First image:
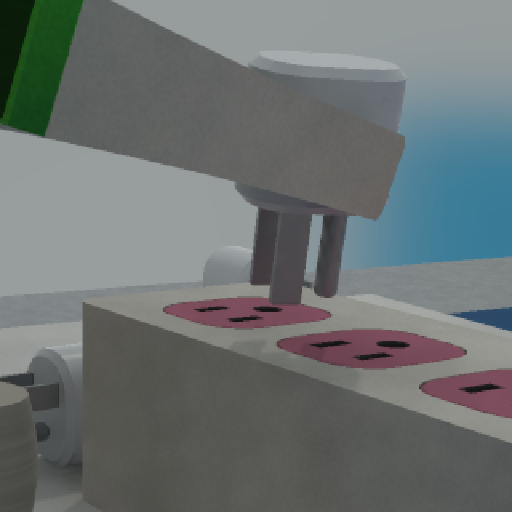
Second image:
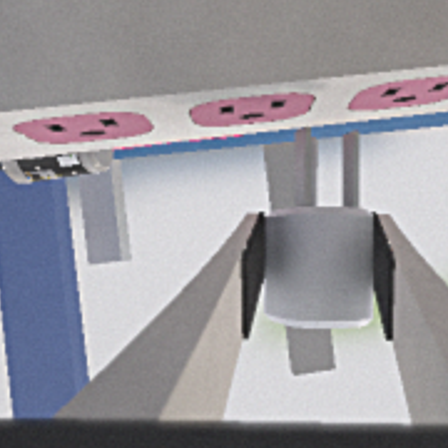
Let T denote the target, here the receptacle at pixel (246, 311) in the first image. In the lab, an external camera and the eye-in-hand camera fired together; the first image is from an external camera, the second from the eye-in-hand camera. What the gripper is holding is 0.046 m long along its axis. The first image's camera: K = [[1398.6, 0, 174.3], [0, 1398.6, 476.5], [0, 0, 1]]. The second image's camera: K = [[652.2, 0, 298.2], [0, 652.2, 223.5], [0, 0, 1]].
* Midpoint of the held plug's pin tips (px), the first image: [297, 294]
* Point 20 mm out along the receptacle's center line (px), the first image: [250, 221]
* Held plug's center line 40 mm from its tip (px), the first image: [324, 94]
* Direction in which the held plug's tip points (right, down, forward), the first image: [-0.09, 0.91, 0.41]
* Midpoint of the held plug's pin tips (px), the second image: [318, 133]
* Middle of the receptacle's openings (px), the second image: [410, 94]
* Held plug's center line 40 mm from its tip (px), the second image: [317, 295]
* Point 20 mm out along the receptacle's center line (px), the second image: [420, 169]
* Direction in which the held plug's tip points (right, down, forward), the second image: [0.01, -1.00, 0.04]
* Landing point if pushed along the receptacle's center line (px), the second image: [313, 98]
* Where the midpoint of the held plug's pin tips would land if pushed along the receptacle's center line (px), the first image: [295, 336]
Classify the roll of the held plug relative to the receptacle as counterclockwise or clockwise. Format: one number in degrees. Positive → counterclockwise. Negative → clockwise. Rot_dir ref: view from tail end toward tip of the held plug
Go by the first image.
-18
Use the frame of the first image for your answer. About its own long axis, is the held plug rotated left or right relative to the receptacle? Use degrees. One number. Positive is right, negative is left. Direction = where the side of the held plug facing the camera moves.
-18
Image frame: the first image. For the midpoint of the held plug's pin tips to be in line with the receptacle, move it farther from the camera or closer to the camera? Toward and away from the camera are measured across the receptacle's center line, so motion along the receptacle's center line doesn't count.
Farther
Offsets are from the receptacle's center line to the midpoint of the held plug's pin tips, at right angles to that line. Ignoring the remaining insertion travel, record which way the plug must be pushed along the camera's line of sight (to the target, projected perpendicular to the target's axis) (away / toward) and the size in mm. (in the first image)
Away, 25.1 mm
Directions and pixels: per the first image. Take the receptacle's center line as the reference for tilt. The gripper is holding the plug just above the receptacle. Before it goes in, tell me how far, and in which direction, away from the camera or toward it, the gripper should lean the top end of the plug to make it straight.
6 degrees, away from the camera
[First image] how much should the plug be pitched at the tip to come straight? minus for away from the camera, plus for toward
+6°
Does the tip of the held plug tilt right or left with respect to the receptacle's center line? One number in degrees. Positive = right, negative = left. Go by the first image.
-5
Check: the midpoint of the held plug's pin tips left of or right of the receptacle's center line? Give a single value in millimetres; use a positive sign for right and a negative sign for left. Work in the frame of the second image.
-24.3
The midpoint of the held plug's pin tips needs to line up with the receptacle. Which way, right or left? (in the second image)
Right
